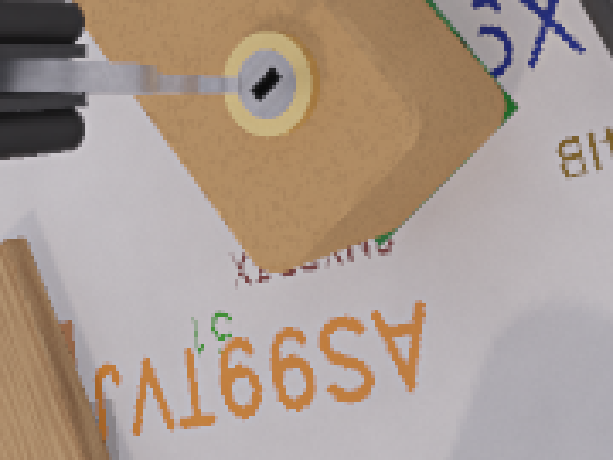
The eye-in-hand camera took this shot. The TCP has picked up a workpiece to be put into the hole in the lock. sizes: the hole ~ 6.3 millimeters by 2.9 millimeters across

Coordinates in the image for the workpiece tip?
[237, 86]
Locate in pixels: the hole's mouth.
[266, 84]
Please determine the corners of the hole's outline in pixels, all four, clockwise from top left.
[272, 65], [282, 78], [259, 102], [250, 90]
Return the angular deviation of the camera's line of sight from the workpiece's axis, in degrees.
38°
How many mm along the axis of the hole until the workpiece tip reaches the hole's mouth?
8.3 mm
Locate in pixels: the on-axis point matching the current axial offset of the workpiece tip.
[237, 86]
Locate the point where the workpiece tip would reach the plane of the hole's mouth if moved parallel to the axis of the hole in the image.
[266, 84]
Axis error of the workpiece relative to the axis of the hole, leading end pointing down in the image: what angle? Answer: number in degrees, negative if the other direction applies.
3
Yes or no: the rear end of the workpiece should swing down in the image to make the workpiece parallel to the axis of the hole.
Yes
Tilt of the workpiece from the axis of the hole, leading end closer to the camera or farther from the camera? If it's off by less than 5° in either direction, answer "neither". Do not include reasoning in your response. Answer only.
neither
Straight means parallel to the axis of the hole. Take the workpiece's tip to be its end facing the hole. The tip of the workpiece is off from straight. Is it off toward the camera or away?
toward
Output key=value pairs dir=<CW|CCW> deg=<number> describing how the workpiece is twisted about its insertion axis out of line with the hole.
dir=CW deg=42
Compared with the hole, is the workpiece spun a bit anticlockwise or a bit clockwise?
clockwise
